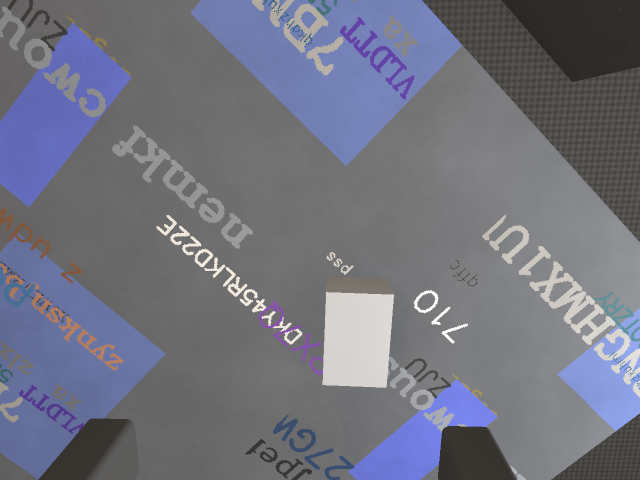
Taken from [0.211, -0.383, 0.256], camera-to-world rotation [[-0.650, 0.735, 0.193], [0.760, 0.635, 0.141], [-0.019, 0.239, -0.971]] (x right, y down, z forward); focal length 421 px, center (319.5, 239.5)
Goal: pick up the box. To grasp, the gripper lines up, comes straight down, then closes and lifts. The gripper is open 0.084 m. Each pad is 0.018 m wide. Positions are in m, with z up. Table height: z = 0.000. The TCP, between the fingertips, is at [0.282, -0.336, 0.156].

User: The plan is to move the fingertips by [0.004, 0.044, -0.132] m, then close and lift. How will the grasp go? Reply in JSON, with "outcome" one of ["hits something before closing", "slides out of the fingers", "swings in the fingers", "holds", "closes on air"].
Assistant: {"outcome": "holds"}

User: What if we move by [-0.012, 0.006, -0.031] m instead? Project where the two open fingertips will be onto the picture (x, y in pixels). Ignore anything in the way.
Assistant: [211, 371] and [454, 376]

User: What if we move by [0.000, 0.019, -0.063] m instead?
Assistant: [238, 367] and [434, 371]
